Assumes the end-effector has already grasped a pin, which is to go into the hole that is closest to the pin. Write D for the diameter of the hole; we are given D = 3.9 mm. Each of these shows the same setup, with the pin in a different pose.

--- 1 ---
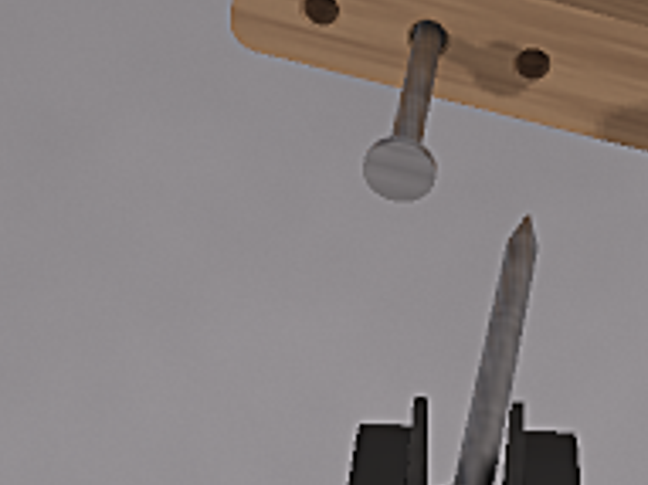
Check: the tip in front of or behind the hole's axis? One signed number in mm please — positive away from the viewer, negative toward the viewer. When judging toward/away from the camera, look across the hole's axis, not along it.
4

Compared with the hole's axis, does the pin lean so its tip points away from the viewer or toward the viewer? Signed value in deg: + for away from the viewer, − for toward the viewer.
0

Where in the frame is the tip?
(528, 216)

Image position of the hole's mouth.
(533, 66)

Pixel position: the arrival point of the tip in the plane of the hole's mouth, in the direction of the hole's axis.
(536, 97)

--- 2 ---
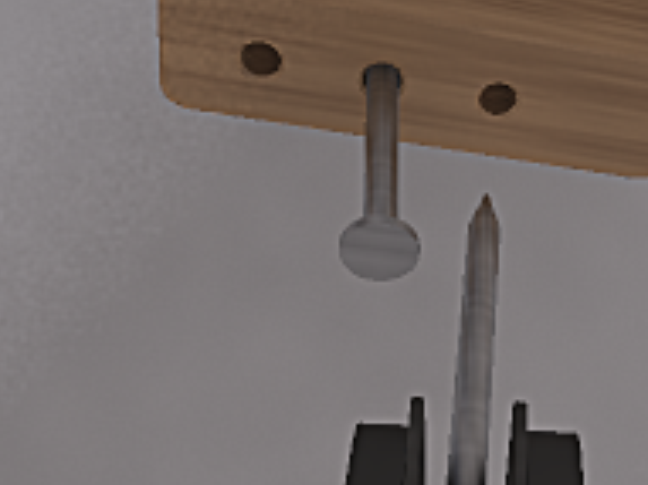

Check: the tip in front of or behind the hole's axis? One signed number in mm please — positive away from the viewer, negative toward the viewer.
3

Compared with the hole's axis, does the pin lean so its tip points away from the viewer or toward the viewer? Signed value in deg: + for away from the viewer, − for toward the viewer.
0

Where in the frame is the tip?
(486, 195)

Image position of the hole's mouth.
(497, 101)

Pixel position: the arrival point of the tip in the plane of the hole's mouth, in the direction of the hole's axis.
(480, 127)

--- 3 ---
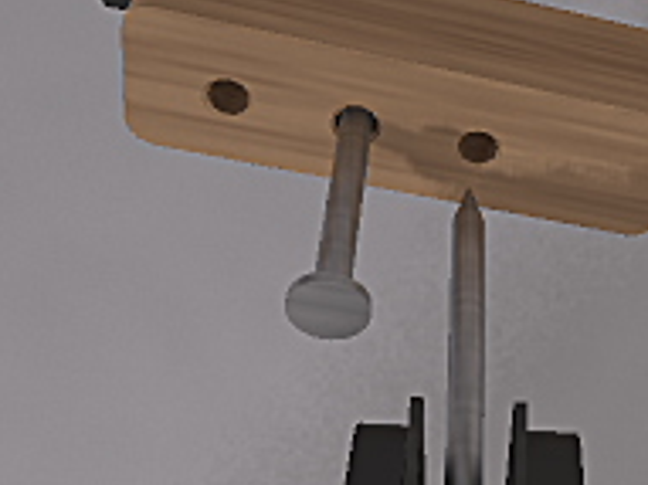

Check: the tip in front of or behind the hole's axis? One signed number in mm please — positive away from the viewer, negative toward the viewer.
3

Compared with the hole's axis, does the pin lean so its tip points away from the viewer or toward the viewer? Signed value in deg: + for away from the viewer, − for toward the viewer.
-3

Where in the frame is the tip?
(468, 189)

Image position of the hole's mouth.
(478, 150)

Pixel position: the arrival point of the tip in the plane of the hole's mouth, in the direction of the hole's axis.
(469, 172)

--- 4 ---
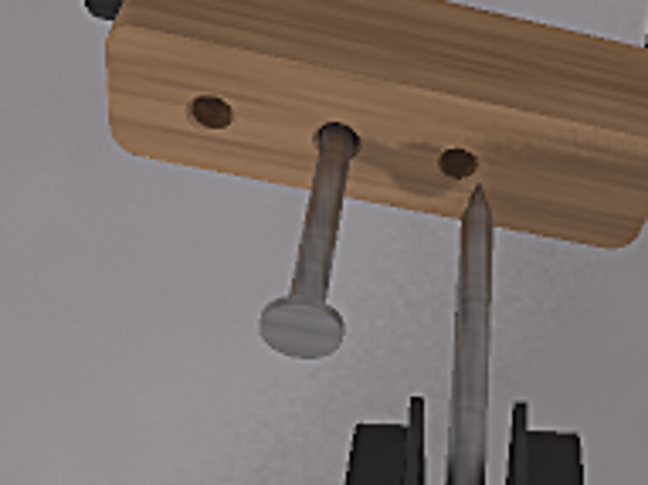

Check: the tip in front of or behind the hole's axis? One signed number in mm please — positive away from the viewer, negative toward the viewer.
0

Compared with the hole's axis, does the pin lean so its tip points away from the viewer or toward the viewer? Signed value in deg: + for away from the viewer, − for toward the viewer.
-3

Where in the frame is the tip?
(478, 185)

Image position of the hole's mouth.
(457, 166)

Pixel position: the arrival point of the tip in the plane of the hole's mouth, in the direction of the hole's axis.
(479, 168)

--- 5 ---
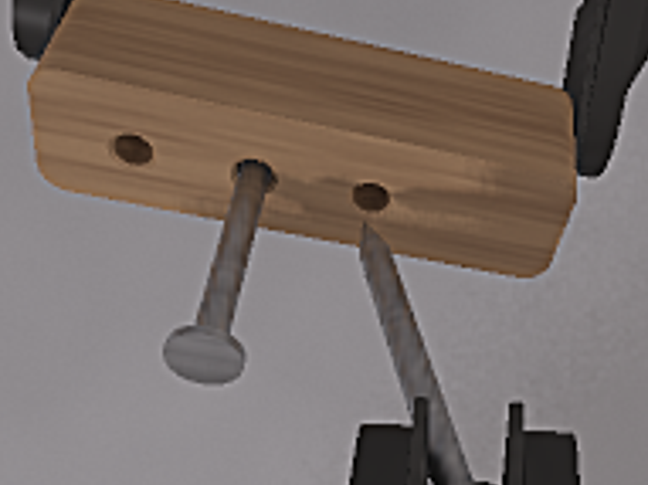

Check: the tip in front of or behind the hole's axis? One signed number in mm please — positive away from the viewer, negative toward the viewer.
-1

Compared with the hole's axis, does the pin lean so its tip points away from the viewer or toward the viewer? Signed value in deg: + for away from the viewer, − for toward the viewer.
7

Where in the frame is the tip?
(364, 223)

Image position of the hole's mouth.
(370, 200)

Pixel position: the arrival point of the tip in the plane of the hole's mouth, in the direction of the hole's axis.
(369, 190)

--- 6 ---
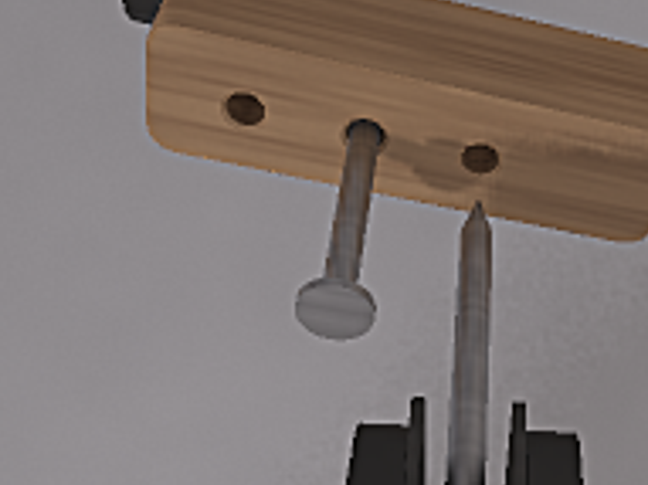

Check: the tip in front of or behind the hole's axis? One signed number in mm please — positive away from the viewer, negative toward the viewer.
0

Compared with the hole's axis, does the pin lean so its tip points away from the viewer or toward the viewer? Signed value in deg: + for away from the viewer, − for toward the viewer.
0

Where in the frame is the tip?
(478, 202)

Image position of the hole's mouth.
(479, 161)

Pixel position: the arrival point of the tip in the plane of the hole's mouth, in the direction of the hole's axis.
(479, 161)

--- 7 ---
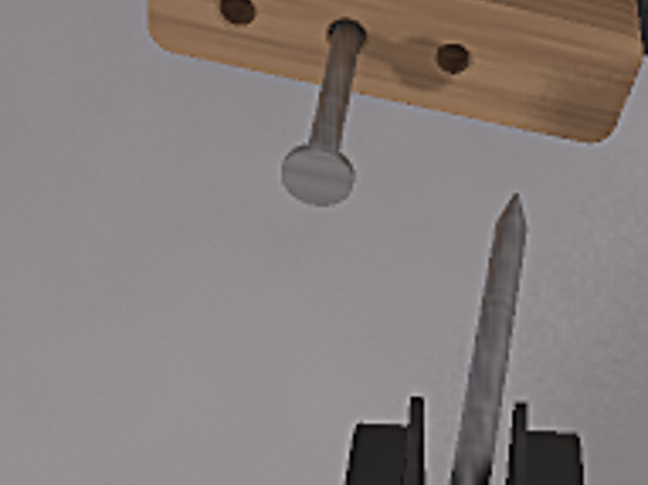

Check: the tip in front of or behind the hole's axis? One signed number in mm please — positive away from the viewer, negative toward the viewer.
0

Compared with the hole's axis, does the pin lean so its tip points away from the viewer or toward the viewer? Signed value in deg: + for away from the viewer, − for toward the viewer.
-3

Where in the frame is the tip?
(516, 194)

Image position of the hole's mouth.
(453, 61)

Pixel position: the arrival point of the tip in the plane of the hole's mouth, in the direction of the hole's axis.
(517, 65)

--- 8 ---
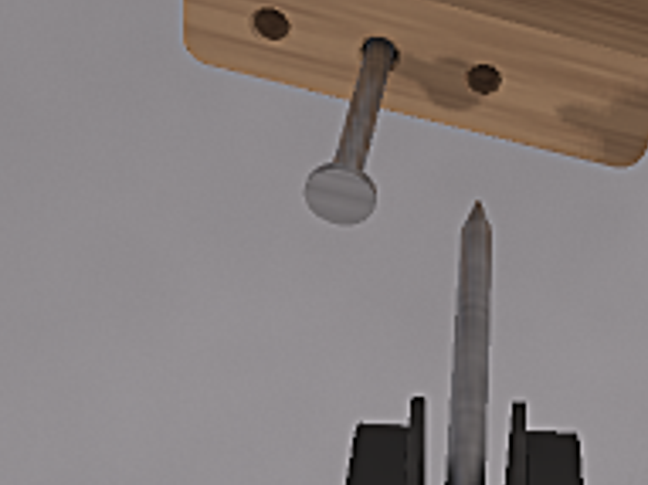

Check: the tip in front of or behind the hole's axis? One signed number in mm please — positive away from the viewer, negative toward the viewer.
0

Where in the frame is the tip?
(478, 202)

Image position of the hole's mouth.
(483, 81)

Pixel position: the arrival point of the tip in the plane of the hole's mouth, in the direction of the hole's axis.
(493, 84)
